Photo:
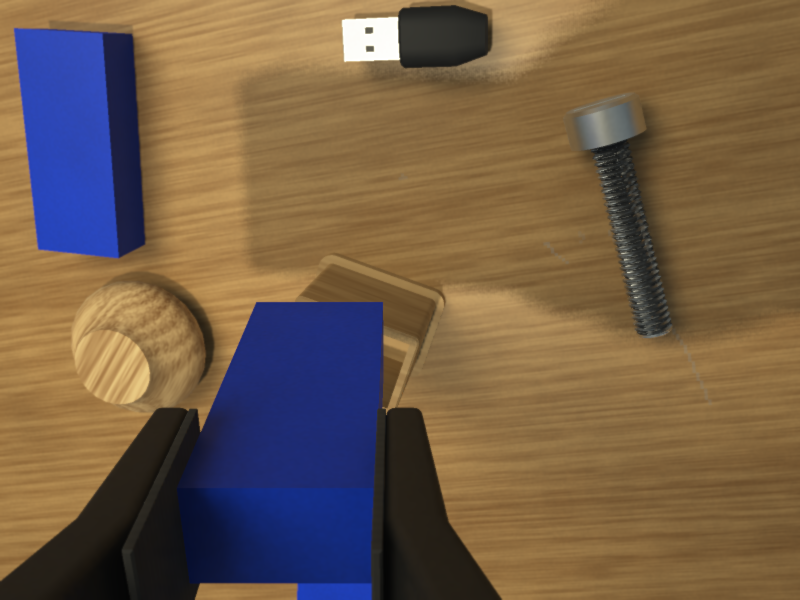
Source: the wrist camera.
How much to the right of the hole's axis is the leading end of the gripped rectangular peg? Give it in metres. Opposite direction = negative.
0.0036
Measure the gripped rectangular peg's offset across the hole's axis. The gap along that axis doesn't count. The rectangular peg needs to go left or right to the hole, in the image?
Left
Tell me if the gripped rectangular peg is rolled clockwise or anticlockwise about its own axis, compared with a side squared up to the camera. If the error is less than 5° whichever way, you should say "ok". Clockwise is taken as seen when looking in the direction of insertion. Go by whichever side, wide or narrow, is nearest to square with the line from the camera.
anticlockwise
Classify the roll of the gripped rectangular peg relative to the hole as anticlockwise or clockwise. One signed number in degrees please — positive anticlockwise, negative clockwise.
17
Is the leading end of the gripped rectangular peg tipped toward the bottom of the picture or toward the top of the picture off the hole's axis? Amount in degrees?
4° up
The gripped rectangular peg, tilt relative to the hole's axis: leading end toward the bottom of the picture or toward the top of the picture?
up
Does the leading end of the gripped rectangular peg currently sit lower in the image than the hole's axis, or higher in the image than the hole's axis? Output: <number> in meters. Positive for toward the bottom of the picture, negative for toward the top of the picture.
-0.0162
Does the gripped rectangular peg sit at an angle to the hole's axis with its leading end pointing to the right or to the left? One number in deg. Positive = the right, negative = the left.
-10
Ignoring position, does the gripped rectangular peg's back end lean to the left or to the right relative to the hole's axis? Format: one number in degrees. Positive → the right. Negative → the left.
10
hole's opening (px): (345, 357)
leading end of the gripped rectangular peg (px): (321, 337)
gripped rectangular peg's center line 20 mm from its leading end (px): (308, 398)
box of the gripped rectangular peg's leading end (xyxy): [256, 302, 383, 371]
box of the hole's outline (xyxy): [284, 305, 409, 408]
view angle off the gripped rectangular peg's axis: 26°
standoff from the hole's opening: 0.0292 m
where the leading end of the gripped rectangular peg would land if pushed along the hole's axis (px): (360, 285)
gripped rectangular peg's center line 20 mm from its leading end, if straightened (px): (282, 388)
